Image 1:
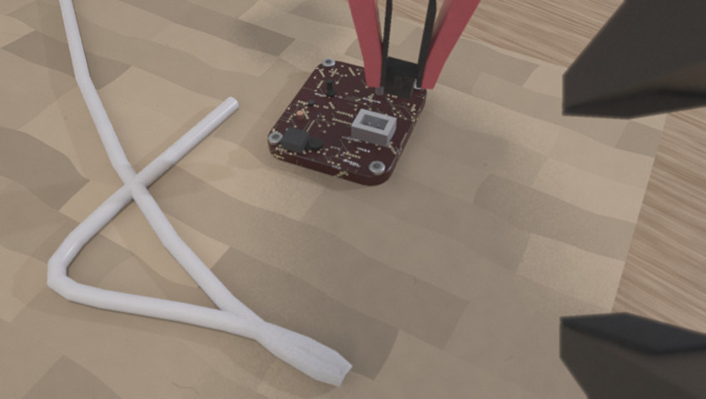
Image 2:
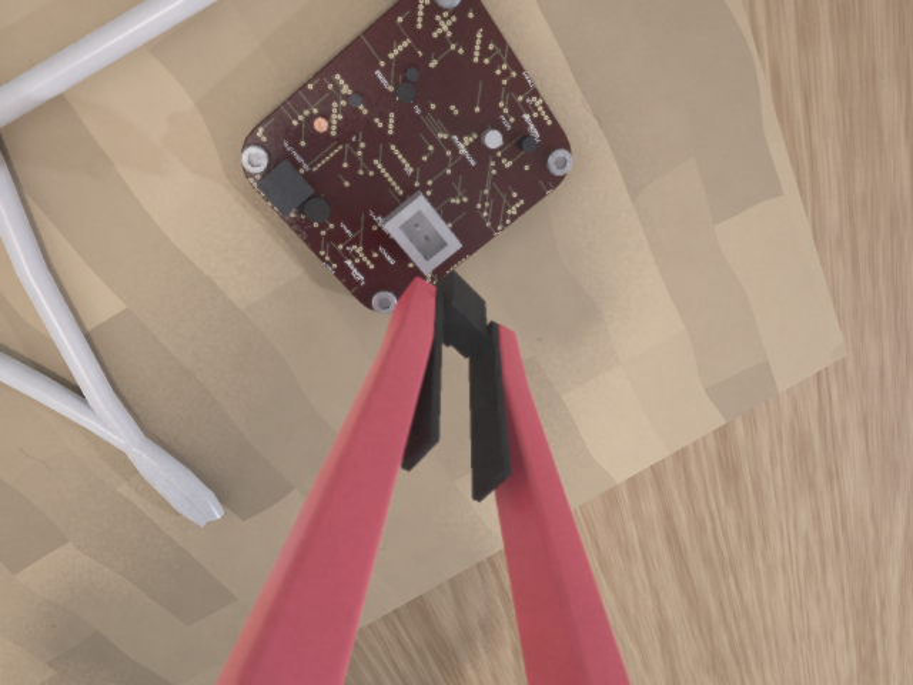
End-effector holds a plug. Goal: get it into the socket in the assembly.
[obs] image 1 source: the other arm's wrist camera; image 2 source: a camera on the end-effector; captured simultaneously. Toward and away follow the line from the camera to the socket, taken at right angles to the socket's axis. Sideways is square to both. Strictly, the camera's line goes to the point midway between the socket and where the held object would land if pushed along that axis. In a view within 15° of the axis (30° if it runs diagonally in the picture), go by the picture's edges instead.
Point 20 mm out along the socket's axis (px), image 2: (432, 256)
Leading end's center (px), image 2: (458, 293)
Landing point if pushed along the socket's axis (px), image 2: (446, 267)
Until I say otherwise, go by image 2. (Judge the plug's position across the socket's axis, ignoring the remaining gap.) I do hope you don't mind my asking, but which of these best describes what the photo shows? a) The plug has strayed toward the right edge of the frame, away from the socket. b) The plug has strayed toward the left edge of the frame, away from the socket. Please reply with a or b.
a
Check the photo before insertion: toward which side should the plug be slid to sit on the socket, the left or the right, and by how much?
The left, 1.9 mm
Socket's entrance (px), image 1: (374, 121)
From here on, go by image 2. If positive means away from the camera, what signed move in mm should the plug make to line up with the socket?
-10.1 mm
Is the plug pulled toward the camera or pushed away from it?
pushed
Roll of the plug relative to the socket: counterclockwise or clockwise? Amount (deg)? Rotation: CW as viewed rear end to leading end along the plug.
4° counterclockwise
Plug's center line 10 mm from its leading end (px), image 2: (458, 318)
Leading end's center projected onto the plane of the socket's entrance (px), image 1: (395, 128)
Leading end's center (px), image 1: (398, 90)
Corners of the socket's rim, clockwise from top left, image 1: (364, 113), (389, 120), (383, 130), (358, 123)
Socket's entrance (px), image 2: (423, 236)
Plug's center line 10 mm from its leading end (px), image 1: (400, 75)
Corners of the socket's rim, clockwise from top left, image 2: (398, 227), (419, 209), (448, 244), (427, 261)
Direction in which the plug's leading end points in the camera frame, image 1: [0.00, 0.39, 0.92]
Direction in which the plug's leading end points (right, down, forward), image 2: [0.00, -0.61, 0.79]
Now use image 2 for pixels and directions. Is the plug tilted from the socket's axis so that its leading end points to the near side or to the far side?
Near side
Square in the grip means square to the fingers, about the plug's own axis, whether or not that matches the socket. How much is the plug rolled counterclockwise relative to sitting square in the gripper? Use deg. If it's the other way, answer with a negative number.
-15
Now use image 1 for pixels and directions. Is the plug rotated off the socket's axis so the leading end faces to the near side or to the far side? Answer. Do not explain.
Far side
